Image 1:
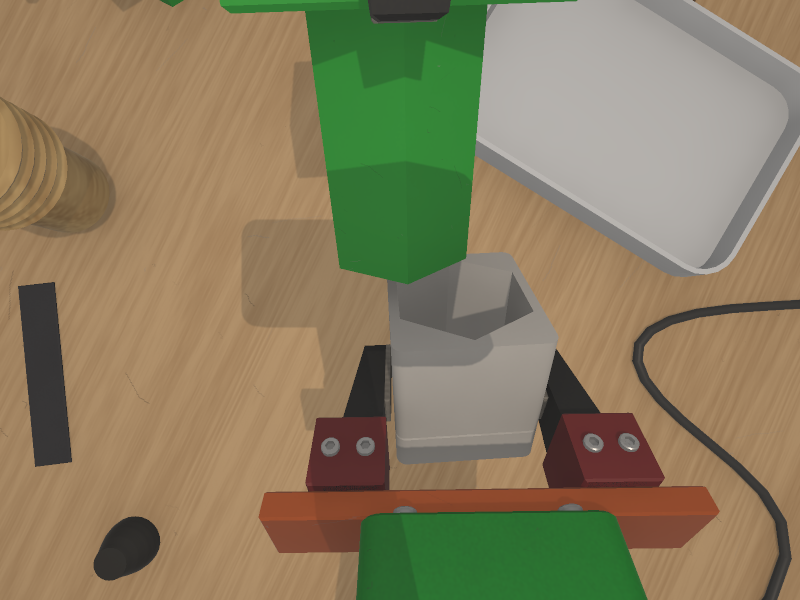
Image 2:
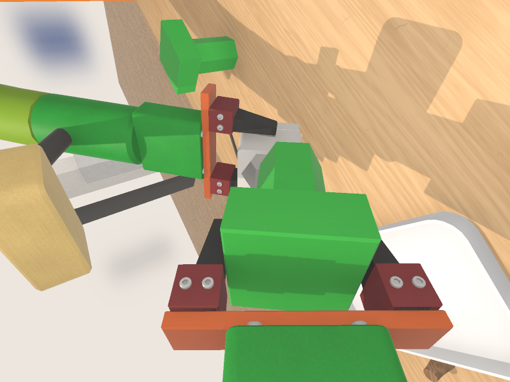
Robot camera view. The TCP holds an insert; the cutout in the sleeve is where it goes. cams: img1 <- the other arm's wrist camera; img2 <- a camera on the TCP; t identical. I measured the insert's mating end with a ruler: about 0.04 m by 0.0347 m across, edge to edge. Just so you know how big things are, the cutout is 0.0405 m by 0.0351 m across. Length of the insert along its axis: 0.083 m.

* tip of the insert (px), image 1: [399, 245]
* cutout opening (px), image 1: [460, 293]
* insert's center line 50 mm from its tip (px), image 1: [393, 44]
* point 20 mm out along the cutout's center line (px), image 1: [464, 227]
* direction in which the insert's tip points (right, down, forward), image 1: [0.02, 0.79, 0.61]
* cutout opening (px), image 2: [269, 175]
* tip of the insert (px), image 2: [290, 165]
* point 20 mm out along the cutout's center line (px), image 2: [269, 193]
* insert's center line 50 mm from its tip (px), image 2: [291, 221]
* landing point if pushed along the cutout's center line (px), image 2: [289, 157]
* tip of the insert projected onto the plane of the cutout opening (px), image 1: [400, 273]
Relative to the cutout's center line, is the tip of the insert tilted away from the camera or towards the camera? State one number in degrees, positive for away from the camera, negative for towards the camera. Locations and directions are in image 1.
3
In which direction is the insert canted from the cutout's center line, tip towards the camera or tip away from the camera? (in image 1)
away
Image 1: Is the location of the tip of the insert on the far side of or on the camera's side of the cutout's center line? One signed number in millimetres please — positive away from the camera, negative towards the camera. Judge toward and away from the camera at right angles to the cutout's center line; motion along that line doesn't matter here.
10.7
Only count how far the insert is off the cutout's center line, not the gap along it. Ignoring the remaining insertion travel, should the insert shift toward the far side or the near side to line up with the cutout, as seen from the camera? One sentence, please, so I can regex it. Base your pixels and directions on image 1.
It should shift toward the near side.
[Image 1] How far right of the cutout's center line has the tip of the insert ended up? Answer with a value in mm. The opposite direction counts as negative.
-17.5
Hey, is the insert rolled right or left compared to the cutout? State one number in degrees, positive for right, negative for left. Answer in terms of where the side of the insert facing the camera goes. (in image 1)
3
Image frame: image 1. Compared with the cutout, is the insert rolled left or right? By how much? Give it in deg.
right, 3 degrees
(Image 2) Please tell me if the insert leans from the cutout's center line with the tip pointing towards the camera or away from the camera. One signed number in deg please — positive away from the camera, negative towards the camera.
0
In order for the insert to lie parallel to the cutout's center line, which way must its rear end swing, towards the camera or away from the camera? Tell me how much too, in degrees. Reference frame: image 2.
0 degrees
